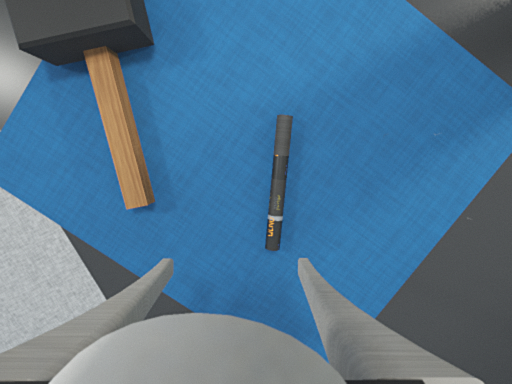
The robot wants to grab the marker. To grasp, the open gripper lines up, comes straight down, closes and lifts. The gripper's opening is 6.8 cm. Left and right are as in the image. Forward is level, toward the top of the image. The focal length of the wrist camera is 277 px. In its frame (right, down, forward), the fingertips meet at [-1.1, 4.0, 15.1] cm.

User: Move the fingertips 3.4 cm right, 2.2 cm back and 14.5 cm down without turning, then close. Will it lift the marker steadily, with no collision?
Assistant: Yes.
